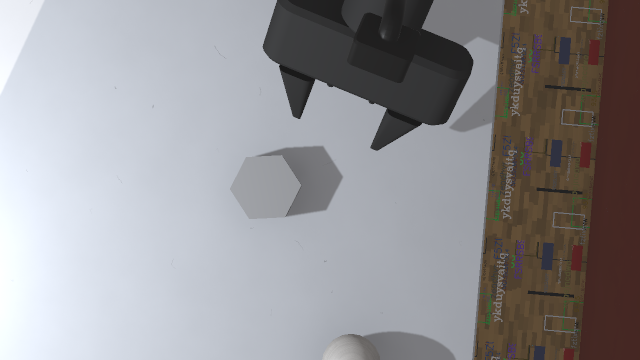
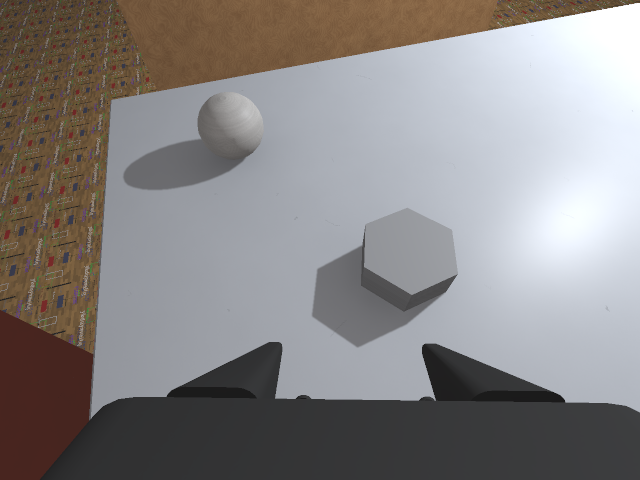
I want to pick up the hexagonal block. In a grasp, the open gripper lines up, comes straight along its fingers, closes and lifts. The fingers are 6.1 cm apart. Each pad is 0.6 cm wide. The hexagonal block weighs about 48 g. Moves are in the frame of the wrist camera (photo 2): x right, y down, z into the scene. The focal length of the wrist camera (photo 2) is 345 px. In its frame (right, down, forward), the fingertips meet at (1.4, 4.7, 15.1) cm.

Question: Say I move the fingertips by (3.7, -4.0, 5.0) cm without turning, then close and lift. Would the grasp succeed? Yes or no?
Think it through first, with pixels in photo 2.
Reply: Open fingertips: (355, 253) and (461, 253)
Their height above the table: 2.0 cm
Way in: clear.
The fingers overlap it by 0.9 cm from their tips.
Width at the pads: 5.1 cm
Once gripped, the pads press on it about 5° from head-on.
Weight: about 48 g
Center of mass: (405, 258)
The pads can hold that.
Answer: Yes

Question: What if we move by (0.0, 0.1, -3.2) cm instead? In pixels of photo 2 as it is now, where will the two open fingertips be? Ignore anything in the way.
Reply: (272, 377) and (449, 379)

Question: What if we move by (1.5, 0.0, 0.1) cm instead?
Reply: (317, 347) and (456, 348)
